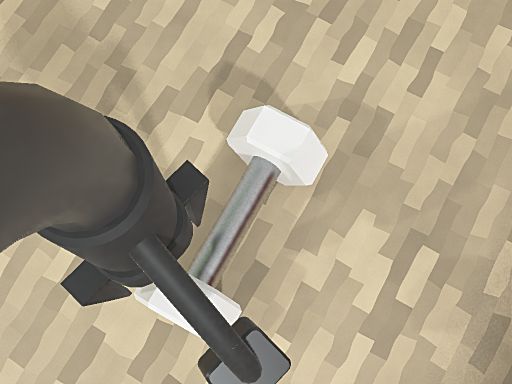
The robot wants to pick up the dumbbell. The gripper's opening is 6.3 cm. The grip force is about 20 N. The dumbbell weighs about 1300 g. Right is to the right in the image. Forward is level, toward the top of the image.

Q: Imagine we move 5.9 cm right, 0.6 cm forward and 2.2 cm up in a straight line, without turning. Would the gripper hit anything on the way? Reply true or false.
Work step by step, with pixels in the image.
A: Path of the gripper's tip: (163, 257) to (248, 242)
Height above the table: 4.9 cm to 7.0 cm
After 1.3 cm, a finger hits the dumbbell at (149, 290).
Answer: true
